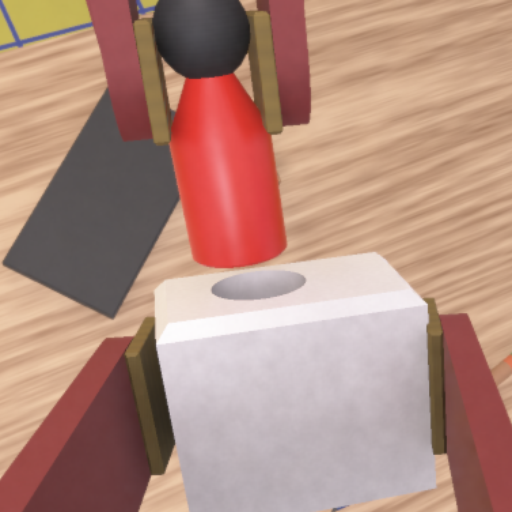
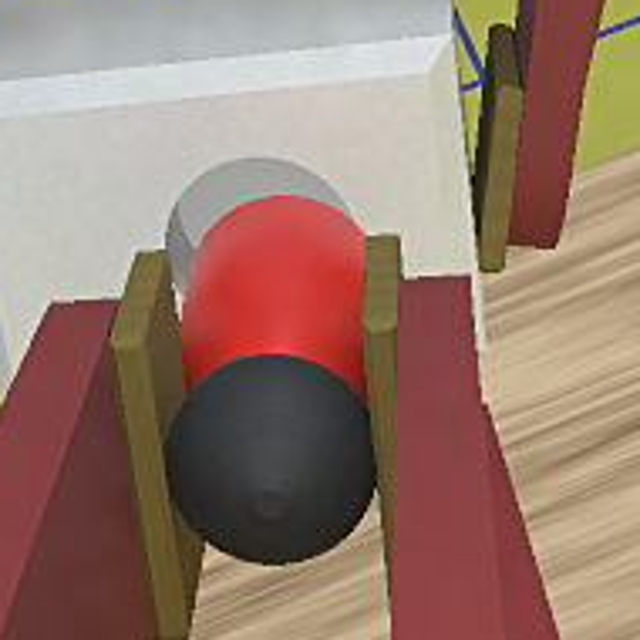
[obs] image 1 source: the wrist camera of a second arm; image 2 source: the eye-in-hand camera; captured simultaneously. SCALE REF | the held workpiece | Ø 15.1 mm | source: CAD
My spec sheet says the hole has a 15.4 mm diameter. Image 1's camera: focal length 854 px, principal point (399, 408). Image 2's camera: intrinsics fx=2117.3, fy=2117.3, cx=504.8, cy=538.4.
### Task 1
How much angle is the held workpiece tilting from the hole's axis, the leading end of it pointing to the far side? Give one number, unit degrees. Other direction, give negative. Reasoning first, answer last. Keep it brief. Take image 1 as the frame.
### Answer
If it were straight, the held workpiece would be seen about 75° from end-on
It's seen about 73° from end-on
Its rear end leans 75 - 73 = 2° to the near side, so its leading end points to the far side
Final answer: 2
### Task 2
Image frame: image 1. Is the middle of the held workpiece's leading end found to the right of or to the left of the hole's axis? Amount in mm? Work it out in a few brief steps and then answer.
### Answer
Leading end at (240, 252), hole at (258, 284)
Gap along the axis ≈ 5.1 mm
Pushed straight in, it lands at (245, 283)
Its miss has a component of 13.4 px left
Scale that way ≈ 6.24 px/mm
Offset = 13.4 / 6.24 = 2.1 mm
Final answer: left, 2.1 mm
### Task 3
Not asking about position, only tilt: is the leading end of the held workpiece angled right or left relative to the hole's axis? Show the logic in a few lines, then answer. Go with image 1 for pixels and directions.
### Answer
Leading end at (240, 252)
30 mm back along its center line: (205, 50)
If it were straight, that would be at (211, 49)
The difference has a component of 6.0 px left
At about 7.07 px/mm, that's 6.0 / 7.07 = 0.8 mm
Its rear end leans asin(0.8 / 30) = 2° that way, so its leading end points right
Final answer: right
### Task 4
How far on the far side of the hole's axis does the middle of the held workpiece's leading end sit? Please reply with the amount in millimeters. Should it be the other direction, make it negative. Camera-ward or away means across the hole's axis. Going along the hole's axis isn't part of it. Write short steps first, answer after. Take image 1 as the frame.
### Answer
Image 1: leading end at (240, 252), hole at (258, 284)
Image 2: leading end at (287, 287), hole at (262, 250)
Let g be the gap along the axis, d the offset away from image 1's camera, and s the offset to the right in image 1
s ≈ -2.2 mm
In image 1 it looks 5.3 mm out along the axis: 0.96 g + 0.29 d = 5.3
In image 2 it looks 2.5 mm out along the axis: 0.36 g + 0.9 d + 0.22 s = 2.5
Solving: g = 5.1 mm, d = 1.3 mm
Final answer: 1.3
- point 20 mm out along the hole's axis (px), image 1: (241, 157)
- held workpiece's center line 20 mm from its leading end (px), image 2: (279, 385)
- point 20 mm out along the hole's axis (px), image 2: (244, 352)
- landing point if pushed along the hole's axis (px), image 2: (290, 263)
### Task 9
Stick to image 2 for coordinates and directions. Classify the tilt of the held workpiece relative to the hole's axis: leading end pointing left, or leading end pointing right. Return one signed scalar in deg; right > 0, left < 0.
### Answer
-1
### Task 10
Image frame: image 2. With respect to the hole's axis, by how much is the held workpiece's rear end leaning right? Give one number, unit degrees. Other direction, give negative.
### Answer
1
